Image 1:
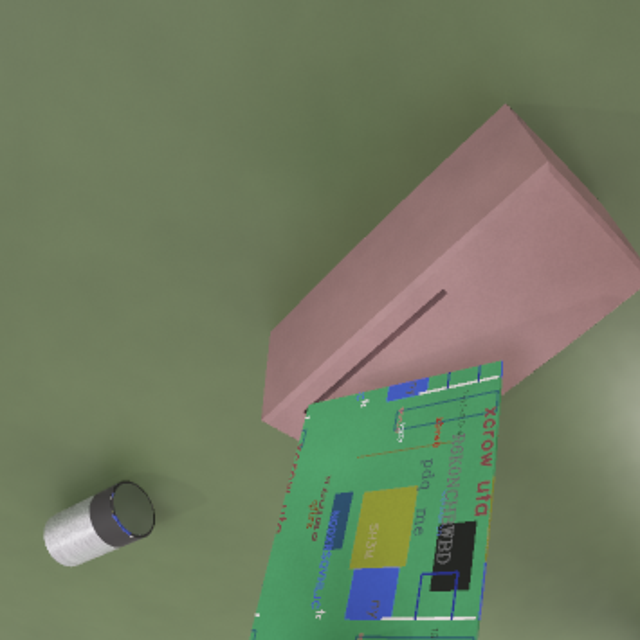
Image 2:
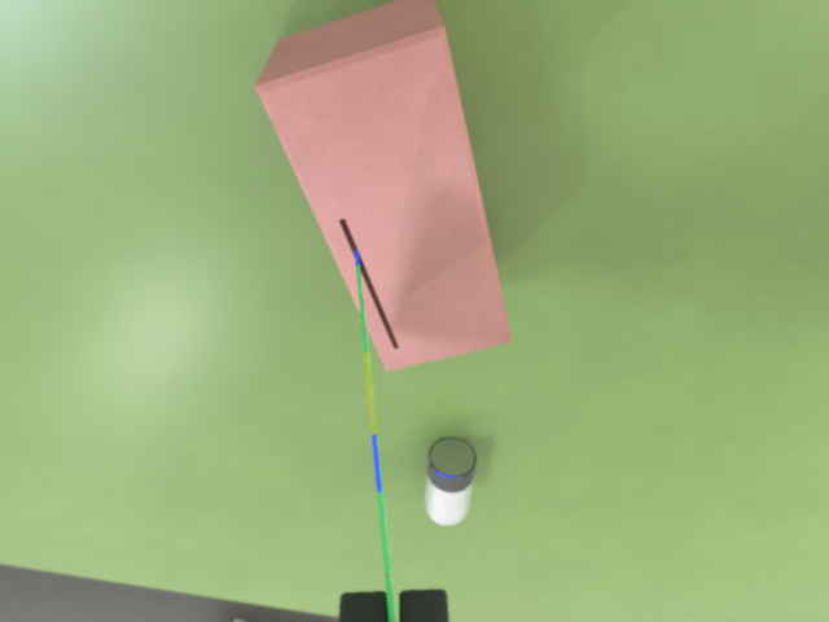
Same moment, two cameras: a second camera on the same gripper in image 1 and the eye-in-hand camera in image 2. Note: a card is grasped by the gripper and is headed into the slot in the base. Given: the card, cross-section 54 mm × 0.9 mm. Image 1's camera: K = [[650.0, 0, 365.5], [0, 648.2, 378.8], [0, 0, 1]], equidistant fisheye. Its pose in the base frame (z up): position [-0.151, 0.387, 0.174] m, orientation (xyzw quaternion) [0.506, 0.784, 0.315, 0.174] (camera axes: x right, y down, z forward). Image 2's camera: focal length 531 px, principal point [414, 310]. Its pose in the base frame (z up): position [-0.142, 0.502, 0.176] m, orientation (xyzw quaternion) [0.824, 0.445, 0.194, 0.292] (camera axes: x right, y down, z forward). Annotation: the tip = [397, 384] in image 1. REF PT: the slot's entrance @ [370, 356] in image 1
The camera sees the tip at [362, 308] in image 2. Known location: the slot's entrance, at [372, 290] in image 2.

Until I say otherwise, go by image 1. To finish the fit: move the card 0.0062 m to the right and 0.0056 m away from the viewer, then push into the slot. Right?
Not yet. That move goes the wrong way. Tilt the card's back end 13.7 degrees to the right and 12.4 degrees toward the viewer, pivoting on its tip. Twist it 15.0 degrees anticlockwise, as seen from its back end. Shift the card 0.0062 m to the left and 0.0056 m away from the viewer. Then push it straight in.
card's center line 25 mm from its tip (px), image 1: [380, 479]
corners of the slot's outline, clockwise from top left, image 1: [303, 411], [441, 290], [446, 294], [308, 414]
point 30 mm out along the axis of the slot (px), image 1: [376, 440]
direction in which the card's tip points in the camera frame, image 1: [0.17, -0.81, 0.56]
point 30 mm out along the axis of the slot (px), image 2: [371, 358]
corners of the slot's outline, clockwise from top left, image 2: [339, 221], [345, 219], [398, 347], [393, 348]
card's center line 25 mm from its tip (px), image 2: [370, 389]
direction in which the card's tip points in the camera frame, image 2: [-0.13, -0.85, 0.51]
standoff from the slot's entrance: 0.0179 m
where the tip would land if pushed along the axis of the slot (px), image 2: [363, 270]
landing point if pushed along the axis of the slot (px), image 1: [392, 337]
